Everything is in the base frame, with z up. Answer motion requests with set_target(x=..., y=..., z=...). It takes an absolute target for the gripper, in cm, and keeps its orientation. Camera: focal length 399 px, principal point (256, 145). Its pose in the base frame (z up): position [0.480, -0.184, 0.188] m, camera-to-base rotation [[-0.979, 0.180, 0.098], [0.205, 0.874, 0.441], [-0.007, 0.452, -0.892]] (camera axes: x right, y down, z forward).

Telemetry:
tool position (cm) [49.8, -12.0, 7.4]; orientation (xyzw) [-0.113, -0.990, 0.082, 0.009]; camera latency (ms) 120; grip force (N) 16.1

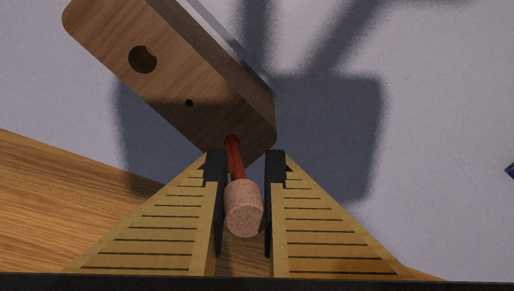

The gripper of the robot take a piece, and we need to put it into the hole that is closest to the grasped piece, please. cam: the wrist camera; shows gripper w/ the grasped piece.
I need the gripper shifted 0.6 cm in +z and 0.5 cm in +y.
set_target(x=49.8, y=-11.5, z=8.0)
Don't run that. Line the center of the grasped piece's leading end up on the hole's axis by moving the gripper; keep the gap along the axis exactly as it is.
set_target(x=49.9, y=-11.5, z=7.4)
